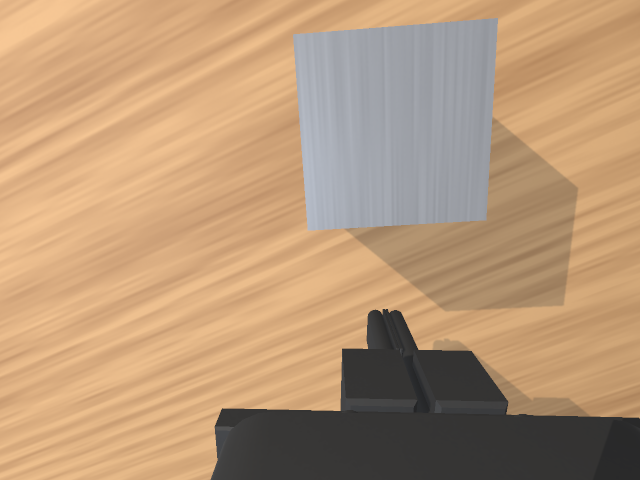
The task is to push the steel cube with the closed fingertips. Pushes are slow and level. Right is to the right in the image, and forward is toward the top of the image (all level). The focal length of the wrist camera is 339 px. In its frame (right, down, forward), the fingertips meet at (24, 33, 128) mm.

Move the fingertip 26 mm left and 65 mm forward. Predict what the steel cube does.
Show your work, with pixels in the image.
The push goes from (383, 327) to (314, 149).
In the image, it goes mostly up.
The center of mass is at (380, 137).
The push's line passes left of the center of mass.
Pushing up, left of the center of mass, turns it clockwise.
Answer: It slides, and turns clockwise by about 40° (seen from above).

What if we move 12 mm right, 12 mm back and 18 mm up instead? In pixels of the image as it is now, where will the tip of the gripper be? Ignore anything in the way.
(426, 386)

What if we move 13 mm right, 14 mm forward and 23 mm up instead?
(441, 324)

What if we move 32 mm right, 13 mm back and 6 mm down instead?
(459, 351)

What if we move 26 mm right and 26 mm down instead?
(433, 299)

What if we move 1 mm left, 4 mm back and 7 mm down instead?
(377, 328)
